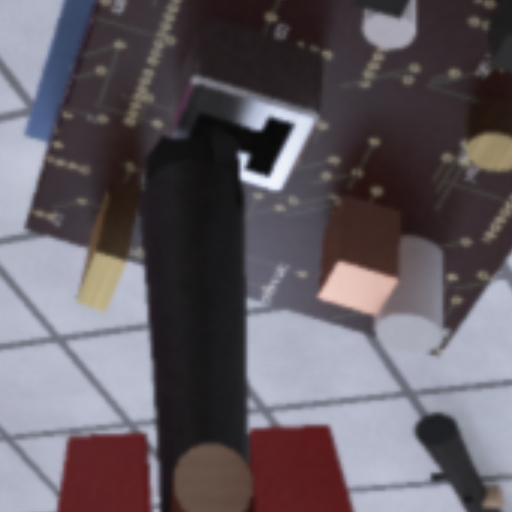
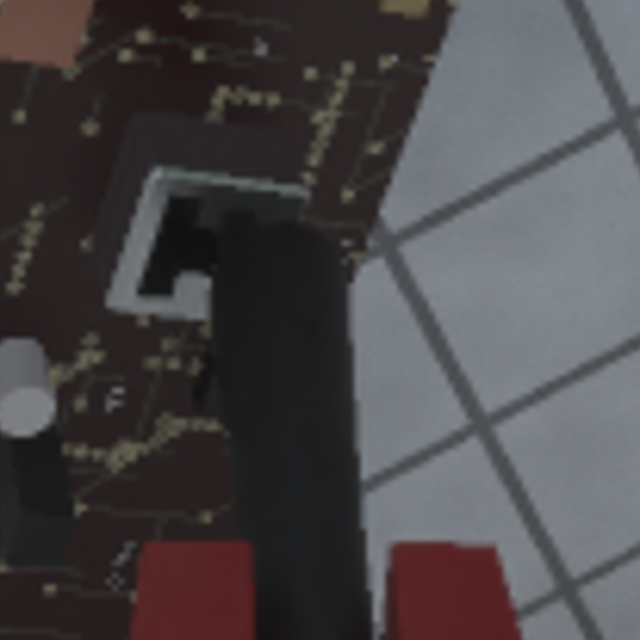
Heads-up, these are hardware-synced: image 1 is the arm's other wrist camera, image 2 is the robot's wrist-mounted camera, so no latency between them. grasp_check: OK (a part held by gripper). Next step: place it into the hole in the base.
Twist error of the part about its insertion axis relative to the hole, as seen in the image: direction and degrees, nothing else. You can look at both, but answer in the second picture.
counterclockwise 12°
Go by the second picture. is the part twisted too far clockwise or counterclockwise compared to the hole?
counterclockwise
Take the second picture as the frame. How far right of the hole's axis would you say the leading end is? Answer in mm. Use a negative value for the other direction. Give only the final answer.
+4.4
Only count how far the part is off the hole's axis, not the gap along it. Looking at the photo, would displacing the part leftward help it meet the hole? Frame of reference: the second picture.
Yes
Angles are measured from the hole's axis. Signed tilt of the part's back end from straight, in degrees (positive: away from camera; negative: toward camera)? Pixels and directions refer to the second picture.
-4°
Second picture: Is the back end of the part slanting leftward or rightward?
It slants leftward.
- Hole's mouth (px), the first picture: (238, 137)
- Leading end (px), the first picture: (189, 144)
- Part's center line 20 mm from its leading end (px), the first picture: (198, 353)
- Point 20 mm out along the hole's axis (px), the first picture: (207, 343)
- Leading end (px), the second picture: (272, 239)
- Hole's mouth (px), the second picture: (209, 252)
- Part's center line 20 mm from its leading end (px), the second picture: (293, 454)
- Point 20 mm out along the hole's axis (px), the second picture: (280, 467)
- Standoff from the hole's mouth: 0.6 mm
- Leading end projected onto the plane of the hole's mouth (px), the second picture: (270, 233)
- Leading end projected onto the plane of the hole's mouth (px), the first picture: (190, 139)
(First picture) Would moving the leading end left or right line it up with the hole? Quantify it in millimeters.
4.2 mm right
